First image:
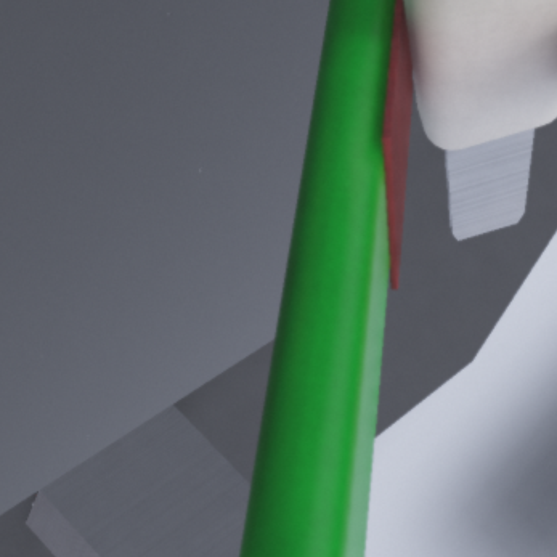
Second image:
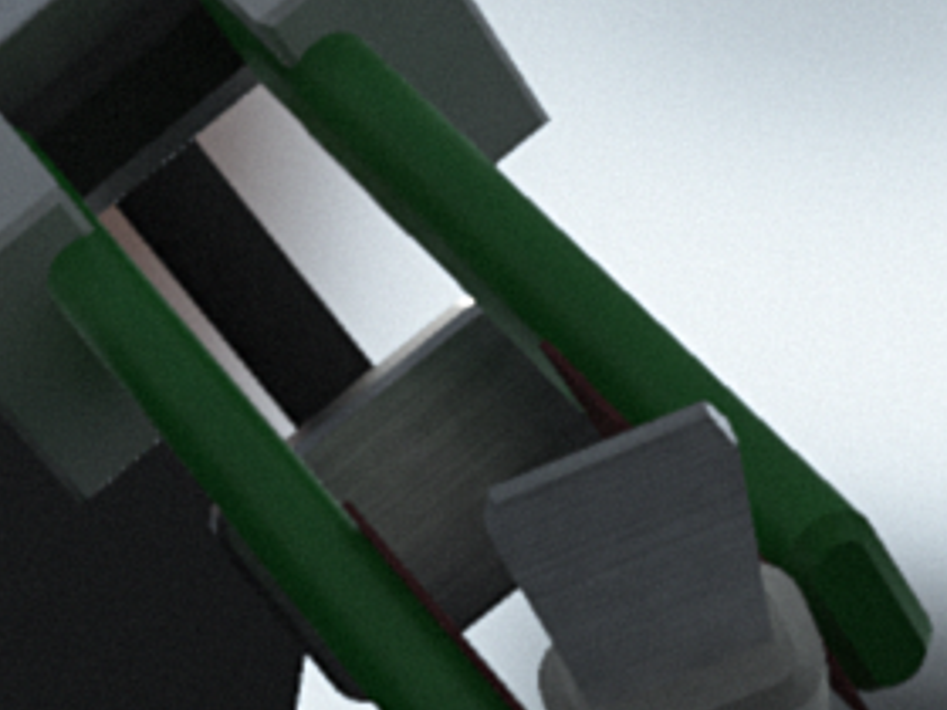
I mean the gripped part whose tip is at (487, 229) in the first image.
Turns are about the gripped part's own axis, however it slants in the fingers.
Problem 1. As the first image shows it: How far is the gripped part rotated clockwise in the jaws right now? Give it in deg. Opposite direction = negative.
-17

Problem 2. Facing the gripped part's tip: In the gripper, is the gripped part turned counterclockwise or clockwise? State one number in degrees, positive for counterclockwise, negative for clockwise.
-17

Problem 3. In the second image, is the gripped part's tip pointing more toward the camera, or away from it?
Toward

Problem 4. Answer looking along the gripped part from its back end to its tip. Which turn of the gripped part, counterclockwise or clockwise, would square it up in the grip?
Clockwise
